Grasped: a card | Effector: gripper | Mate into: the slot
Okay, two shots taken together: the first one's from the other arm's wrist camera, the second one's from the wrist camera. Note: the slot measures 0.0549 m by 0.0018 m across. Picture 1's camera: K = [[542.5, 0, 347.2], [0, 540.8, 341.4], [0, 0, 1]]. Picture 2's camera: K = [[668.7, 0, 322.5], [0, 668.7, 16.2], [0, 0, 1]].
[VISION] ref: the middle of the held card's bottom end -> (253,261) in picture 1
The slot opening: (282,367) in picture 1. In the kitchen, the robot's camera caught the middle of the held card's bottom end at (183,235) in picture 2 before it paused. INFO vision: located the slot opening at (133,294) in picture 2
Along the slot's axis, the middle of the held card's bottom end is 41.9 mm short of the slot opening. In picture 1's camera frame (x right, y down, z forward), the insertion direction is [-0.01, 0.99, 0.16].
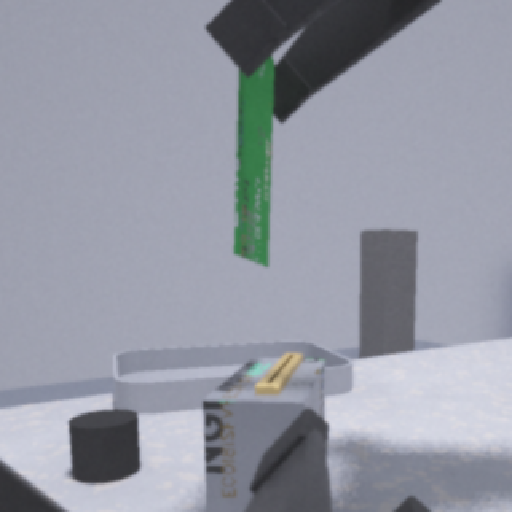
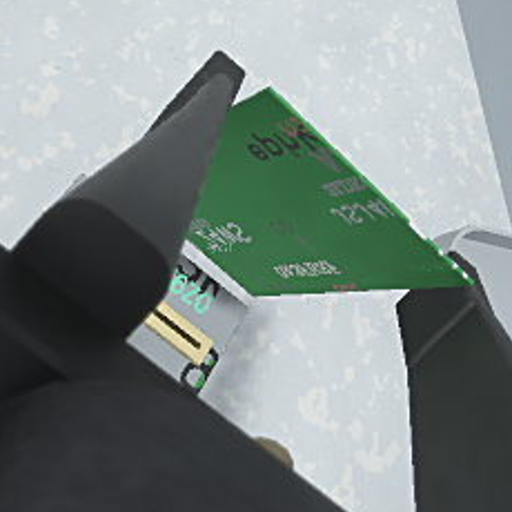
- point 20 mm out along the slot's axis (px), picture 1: (281,317)
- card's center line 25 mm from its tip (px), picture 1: (255,195)
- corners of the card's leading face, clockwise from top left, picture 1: (234,254), (237,254), (267,266), (265,266)
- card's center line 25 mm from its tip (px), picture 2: (224,225)
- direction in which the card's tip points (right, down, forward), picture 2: [-0.56, 0.34, 0.76]
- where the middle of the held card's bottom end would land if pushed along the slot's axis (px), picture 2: (139,258)
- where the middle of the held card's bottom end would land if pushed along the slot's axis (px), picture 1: (255,369)
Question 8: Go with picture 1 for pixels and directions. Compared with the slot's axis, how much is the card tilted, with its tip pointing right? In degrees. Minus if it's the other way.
-3
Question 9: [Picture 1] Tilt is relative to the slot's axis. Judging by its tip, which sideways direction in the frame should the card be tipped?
Right
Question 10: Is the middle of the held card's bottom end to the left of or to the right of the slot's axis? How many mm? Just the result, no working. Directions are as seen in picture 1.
left, 11 mm
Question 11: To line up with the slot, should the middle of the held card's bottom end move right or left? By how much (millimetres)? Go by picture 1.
right, 11 mm
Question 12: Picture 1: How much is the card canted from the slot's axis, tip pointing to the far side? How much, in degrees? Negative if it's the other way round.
-5
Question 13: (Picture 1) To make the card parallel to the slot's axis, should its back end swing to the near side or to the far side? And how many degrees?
near side, 5 degrees
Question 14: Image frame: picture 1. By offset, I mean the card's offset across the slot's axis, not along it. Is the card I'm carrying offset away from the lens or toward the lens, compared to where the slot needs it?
It's offset toward the lens.
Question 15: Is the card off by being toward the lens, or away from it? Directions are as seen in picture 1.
Toward the lens, 3 mm.
